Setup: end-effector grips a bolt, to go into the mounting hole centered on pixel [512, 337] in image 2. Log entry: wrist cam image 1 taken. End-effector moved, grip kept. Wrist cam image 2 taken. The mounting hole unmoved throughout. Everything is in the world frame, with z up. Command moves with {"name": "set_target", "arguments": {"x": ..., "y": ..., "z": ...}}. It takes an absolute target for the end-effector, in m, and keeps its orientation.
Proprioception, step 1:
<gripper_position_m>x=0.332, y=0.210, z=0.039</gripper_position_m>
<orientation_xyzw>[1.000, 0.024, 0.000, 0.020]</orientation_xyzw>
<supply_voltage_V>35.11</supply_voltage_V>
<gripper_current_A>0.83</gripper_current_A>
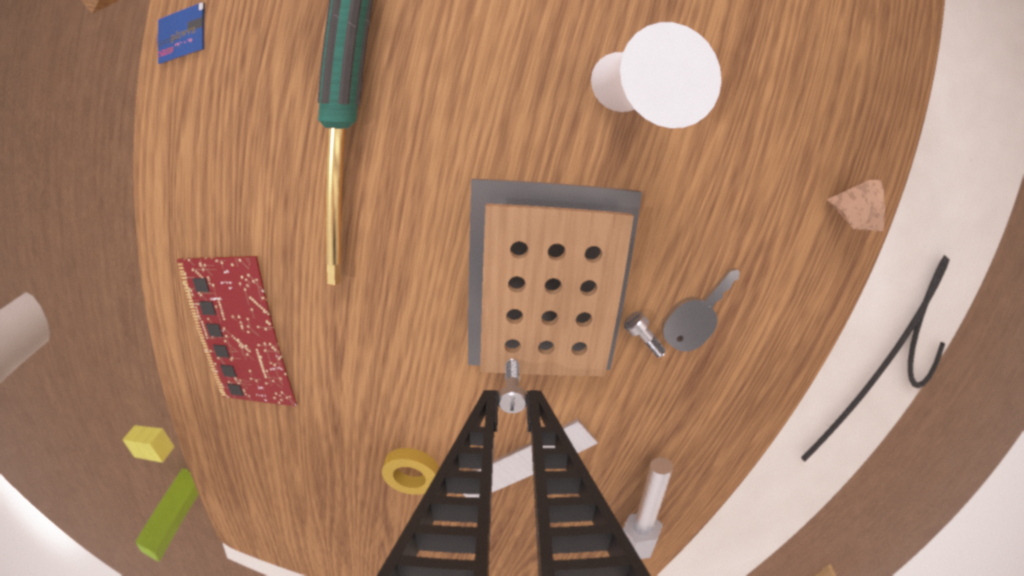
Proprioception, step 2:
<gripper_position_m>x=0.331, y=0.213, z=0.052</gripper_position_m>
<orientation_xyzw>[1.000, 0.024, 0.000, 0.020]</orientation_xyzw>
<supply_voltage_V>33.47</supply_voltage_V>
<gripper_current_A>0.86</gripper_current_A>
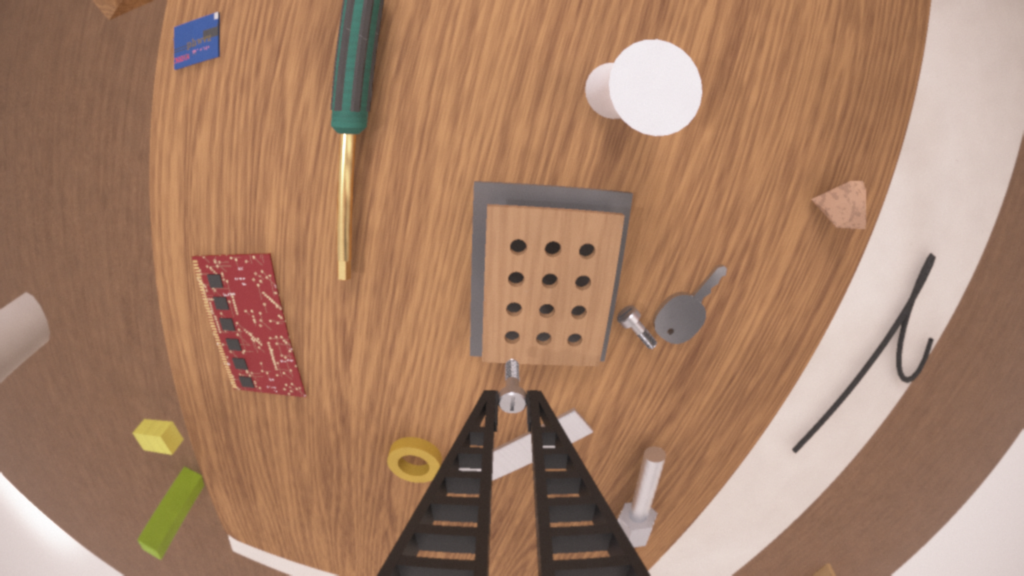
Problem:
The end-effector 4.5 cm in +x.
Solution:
{"name": "set_target", "arguments": {"x": 0.376, "y": 0.213, "z": 0.052}}

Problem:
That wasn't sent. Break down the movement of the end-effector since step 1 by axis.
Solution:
x=-0.001, y=0.003, z=0.013

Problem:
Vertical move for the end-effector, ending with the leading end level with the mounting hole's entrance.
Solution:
{"name": "set_target", "arguments": {"x": 0.331, "y": 0.213, "z": 0.039}}
